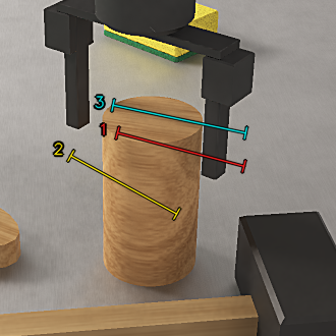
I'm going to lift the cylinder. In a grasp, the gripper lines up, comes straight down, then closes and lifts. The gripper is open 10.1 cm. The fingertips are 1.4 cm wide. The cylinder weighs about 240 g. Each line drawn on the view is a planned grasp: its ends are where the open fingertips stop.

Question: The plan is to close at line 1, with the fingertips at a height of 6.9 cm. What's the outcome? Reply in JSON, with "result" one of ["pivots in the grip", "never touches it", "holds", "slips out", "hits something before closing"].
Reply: {"result": "never touches it"}
